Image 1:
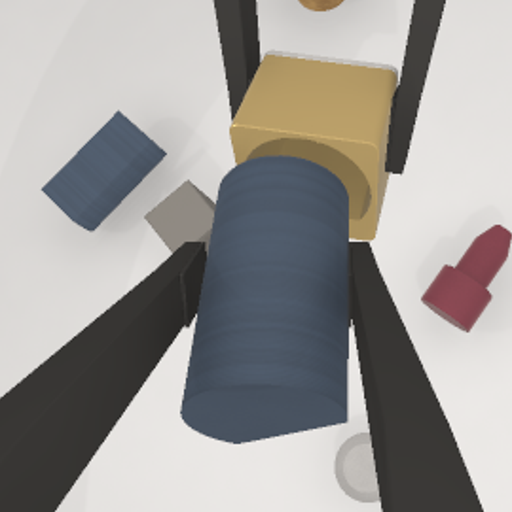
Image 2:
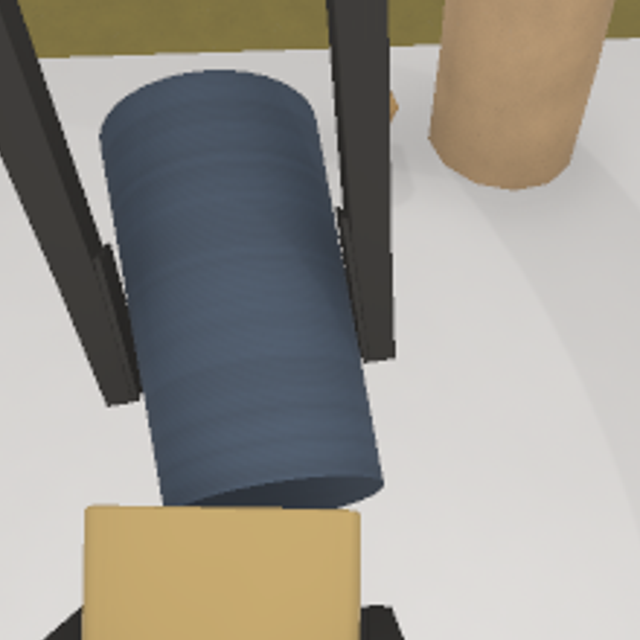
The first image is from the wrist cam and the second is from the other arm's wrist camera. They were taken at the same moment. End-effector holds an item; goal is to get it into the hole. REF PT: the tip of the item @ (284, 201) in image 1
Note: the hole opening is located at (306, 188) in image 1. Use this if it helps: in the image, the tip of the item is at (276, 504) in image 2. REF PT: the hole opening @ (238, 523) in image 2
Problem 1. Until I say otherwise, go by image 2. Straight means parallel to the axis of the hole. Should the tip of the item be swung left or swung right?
It should be swung left.
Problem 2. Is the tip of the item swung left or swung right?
It's swung right.
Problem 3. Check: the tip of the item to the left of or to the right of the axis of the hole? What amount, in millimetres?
right, 6.4 mm
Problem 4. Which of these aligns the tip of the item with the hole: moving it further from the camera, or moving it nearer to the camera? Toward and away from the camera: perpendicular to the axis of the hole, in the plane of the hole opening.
nearer
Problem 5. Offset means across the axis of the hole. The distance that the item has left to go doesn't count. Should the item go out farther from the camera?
No
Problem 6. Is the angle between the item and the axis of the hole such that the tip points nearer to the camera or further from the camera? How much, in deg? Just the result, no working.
nearer, 2.9°
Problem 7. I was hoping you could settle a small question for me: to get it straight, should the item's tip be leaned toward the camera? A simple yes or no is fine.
No
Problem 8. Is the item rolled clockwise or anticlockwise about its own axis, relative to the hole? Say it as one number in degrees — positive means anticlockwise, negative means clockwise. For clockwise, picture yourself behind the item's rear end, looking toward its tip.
27.0
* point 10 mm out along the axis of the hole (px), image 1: (298, 212)
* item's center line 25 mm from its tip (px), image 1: (278, 270)
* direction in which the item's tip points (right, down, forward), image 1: [-0.01, -0.81, 0.59]
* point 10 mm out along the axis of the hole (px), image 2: (239, 465)
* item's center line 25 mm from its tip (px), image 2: (251, 366)
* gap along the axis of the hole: 3.9 mm
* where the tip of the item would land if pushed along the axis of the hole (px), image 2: (276, 526)
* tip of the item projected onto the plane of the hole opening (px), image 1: (287, 192)
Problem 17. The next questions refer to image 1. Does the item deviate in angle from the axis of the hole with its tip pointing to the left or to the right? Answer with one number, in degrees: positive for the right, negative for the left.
-11.1
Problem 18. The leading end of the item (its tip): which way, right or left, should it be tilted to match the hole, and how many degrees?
Right, 11.1°
